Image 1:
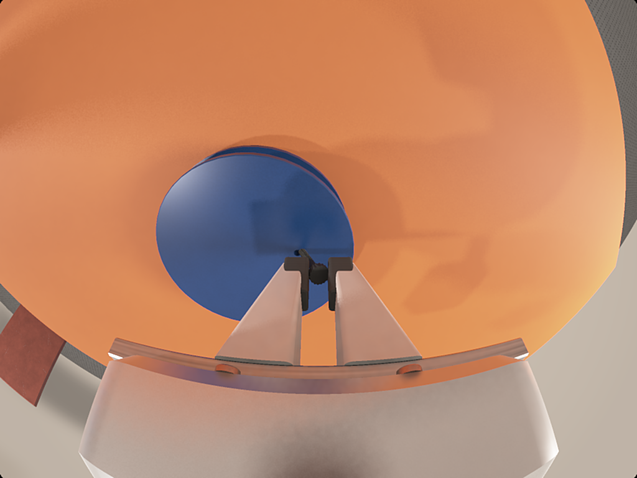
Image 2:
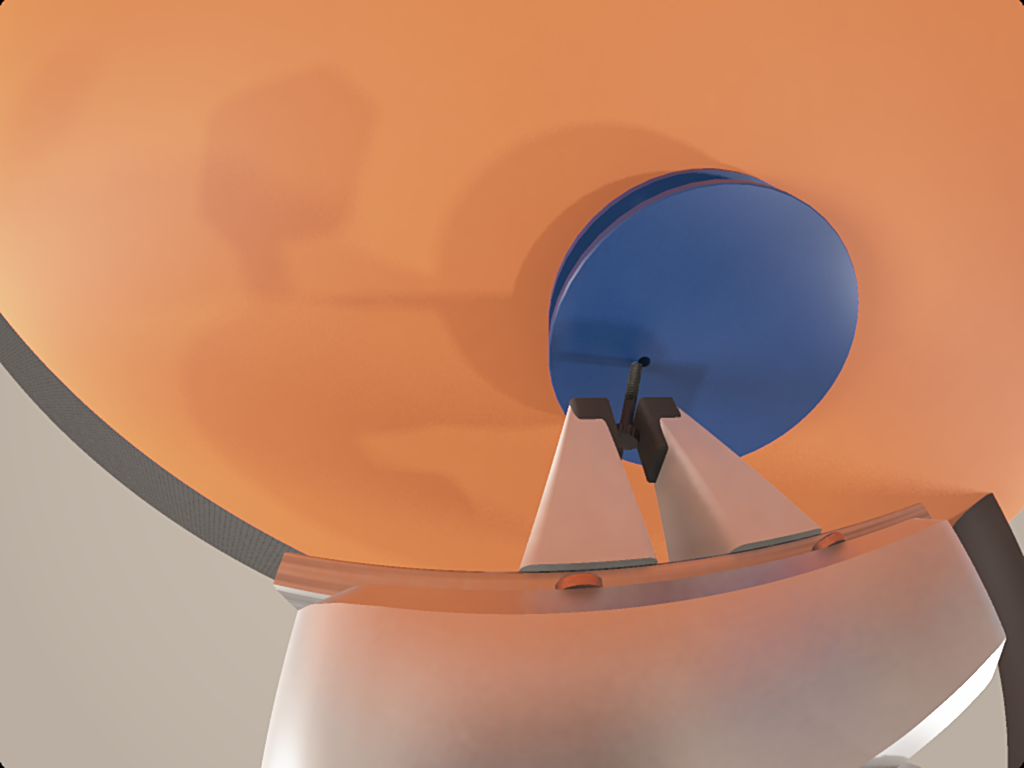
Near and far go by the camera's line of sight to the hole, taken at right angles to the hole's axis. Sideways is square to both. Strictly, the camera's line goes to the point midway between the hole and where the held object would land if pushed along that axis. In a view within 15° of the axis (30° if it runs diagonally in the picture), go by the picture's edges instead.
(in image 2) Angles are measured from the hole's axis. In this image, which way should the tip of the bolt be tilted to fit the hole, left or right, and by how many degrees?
Left, 18.8 degrees
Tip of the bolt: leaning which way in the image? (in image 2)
Right
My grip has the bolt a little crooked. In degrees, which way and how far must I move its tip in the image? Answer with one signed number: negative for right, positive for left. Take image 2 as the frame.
18.8°
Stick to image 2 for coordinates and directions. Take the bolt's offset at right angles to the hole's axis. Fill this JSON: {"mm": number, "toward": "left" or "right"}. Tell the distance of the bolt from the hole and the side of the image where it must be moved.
{"mm": 2.1, "toward": "right"}
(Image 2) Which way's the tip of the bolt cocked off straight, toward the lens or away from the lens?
Toward
